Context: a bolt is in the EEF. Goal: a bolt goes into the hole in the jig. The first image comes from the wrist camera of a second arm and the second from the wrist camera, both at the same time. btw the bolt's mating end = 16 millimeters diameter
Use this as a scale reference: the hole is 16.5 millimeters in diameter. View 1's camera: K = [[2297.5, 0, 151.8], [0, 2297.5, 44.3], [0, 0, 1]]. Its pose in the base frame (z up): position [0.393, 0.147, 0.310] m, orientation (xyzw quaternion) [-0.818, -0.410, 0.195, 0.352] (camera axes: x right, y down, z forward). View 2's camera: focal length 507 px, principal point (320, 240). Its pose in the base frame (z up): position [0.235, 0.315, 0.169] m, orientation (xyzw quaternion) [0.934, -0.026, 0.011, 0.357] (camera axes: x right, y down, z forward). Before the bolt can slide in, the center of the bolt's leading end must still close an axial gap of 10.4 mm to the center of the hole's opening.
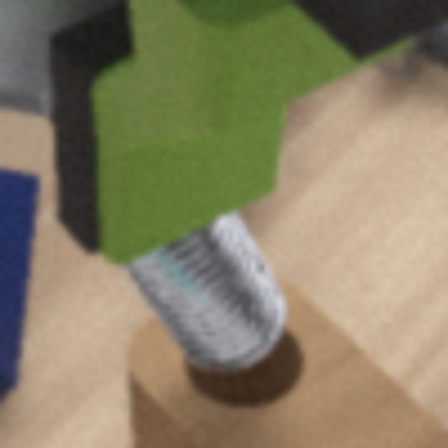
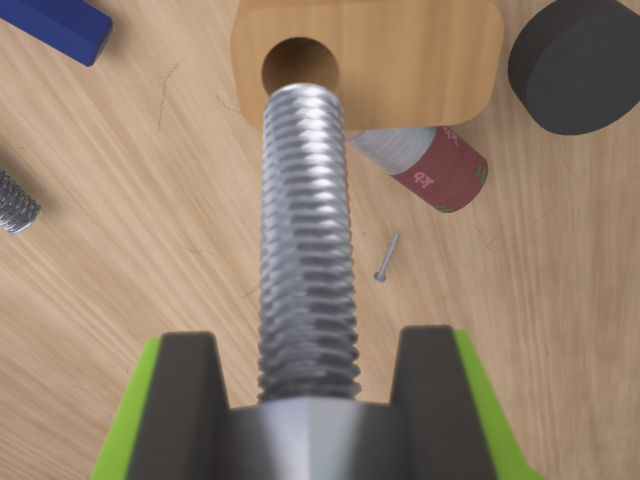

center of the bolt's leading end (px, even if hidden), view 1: (230, 320)
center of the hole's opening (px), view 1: (244, 360)
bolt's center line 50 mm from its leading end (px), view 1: (103, 119)
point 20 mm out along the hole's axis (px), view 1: (243, 261)
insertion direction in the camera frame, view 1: [0.03, 0.74, 0.68]
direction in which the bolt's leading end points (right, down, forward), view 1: [0.32, 0.56, 0.77]
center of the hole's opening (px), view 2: (300, 76)
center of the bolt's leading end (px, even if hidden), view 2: (303, 110)
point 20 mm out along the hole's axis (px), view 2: (301, 123)
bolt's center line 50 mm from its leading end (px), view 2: (308, 360)
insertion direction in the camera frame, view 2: [-0.04, -0.67, 0.74]
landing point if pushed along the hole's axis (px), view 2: (302, 87)
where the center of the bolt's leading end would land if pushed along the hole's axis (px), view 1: (231, 370)
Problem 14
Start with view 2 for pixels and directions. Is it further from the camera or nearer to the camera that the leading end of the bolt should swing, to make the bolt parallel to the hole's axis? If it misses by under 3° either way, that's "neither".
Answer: further
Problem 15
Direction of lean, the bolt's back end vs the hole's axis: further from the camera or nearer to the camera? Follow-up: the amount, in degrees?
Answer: further, 20°
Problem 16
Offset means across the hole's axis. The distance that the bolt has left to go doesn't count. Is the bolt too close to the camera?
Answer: No.
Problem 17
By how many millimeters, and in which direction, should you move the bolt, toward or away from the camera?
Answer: 2.5 mm toward the camera
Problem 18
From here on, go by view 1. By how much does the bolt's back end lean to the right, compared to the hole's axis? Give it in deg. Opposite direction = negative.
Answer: -17
